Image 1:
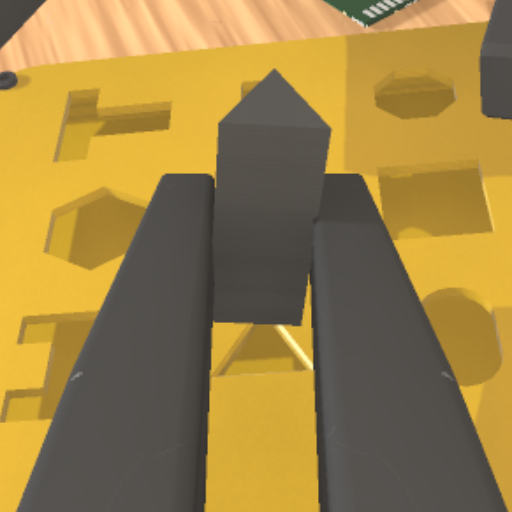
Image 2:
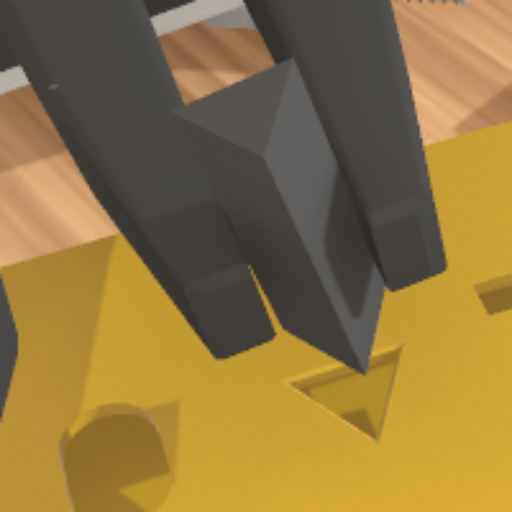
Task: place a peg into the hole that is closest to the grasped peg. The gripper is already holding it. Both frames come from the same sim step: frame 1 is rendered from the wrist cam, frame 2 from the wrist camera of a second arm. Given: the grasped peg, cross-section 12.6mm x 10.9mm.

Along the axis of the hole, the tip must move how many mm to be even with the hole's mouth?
10.1 mm

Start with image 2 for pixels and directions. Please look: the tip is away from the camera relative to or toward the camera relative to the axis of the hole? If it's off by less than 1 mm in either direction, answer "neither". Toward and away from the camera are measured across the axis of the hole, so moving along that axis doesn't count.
neither

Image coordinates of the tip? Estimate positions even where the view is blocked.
(345, 329)

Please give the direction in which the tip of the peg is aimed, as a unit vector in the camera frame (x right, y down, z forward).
[0.22, 0.61, 0.76]

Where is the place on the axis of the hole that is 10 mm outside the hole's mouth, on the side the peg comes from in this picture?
(344, 329)

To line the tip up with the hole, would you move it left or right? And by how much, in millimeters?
0.0 mm

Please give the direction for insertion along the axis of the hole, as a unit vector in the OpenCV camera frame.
[0.05, 0.68, 0.73]

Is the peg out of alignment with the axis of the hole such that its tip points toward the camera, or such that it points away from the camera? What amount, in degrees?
away, 3 degrees

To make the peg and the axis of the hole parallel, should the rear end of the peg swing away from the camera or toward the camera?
away

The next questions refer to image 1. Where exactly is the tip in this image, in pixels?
(254, 303)

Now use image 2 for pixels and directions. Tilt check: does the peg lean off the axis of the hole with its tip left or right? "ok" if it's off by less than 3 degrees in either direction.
right

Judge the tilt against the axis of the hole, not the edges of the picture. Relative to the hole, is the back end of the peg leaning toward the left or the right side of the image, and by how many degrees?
Toward the left side, 10 degrees

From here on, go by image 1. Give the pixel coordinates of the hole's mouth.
(263, 348)

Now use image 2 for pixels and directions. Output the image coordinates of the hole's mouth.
(353, 387)

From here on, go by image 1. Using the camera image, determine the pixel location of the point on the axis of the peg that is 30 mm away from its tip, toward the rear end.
(271, 135)

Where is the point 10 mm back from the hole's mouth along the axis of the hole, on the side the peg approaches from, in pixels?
(255, 304)

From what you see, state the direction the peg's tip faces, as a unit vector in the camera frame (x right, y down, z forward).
[-0.07, 0.73, 0.68]

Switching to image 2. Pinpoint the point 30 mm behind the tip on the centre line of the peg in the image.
(257, 141)

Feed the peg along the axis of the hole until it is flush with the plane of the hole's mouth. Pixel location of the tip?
(353, 387)

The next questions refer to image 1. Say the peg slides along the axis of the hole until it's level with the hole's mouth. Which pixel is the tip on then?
(263, 348)
